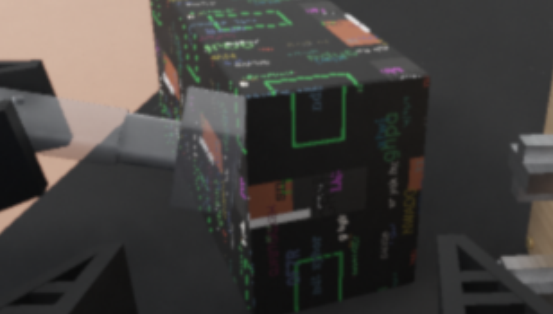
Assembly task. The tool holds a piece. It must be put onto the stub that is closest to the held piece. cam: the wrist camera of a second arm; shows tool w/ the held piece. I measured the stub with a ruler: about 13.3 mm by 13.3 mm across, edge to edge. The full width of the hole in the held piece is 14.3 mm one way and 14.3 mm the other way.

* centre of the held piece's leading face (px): (238, 155)
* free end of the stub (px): (518, 168)
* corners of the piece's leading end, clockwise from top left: (246, 94), (245, 132), (229, 219), (232, 174)
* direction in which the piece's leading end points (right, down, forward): [0.94, 0.14, 0.29]
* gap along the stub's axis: 57.5 mm
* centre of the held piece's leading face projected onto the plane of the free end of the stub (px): (516, 149)
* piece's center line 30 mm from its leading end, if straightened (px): (76, 159)

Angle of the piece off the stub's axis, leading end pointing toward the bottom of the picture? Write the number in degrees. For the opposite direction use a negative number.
10

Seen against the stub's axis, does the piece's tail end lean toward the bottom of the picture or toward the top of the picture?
up

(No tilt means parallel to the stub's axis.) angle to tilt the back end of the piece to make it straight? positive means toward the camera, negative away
-6°

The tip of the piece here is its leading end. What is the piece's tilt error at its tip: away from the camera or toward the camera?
The tip is off by 6° away from the camera.
